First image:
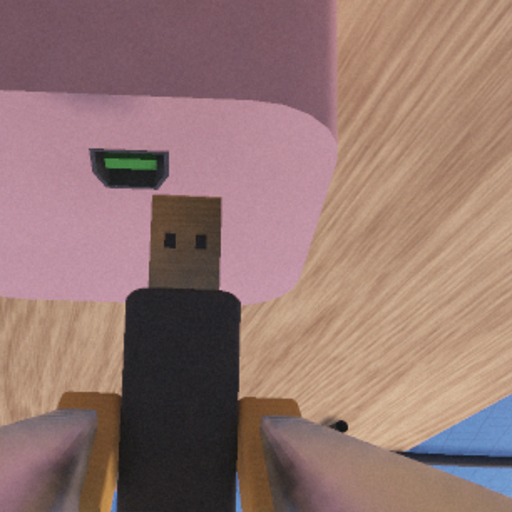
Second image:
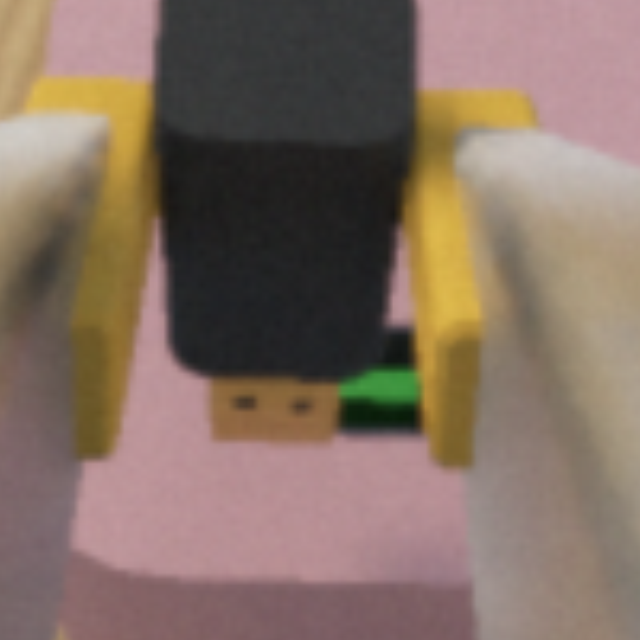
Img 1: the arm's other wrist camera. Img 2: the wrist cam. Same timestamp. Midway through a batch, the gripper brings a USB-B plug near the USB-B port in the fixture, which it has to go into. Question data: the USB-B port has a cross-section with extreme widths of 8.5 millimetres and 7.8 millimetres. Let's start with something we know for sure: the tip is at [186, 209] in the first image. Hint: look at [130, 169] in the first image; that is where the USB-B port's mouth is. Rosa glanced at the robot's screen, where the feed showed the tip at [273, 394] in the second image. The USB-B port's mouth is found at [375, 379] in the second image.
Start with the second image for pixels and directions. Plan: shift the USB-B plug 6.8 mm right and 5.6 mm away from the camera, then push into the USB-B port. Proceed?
No. Tilt the USB-B plug's tail end 2° toward the camera, pivoting on its tip. Then make that move, and slide it straight in.
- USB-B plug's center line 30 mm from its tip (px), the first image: [178, 457]
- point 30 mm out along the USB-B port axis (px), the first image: [120, 399]
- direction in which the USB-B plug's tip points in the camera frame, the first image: [0.03, -0.99, 0.16]
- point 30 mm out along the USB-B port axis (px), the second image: [405, 151]
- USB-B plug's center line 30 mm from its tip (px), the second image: [283, 131]
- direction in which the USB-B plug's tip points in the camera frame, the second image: [-0.04, 0.51, 0.86]
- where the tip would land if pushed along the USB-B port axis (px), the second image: [272, 443]
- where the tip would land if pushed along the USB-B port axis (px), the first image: [188, 149]
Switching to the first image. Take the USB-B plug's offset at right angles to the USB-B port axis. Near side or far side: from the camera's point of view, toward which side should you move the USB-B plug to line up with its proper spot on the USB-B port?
Far side
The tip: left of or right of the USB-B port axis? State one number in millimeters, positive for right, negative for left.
7.0
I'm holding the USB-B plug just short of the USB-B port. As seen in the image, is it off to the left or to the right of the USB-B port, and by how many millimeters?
To the right, 7.0 mm
